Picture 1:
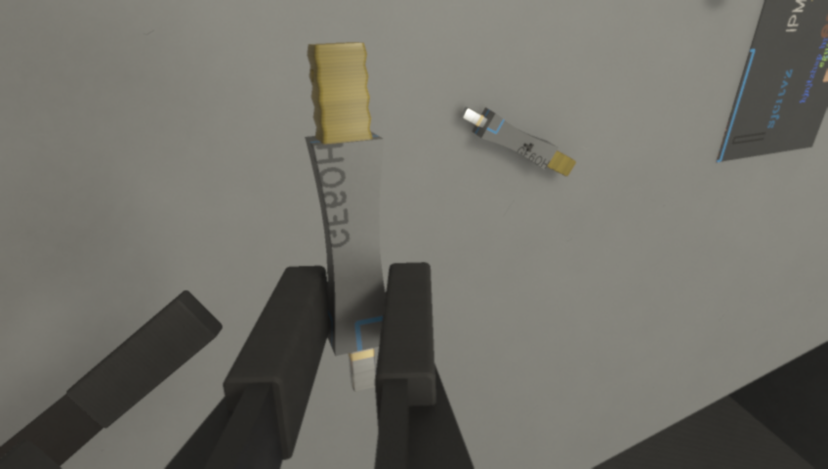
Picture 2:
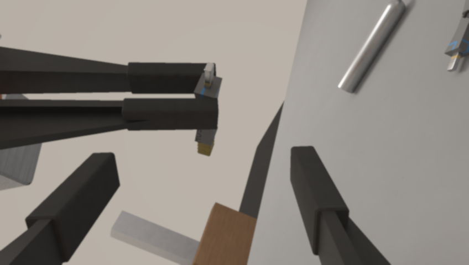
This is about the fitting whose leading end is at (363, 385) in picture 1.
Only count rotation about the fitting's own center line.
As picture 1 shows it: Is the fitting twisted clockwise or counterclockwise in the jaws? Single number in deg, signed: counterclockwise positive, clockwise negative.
20
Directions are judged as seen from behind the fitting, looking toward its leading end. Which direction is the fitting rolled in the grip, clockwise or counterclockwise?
Counterclockwise
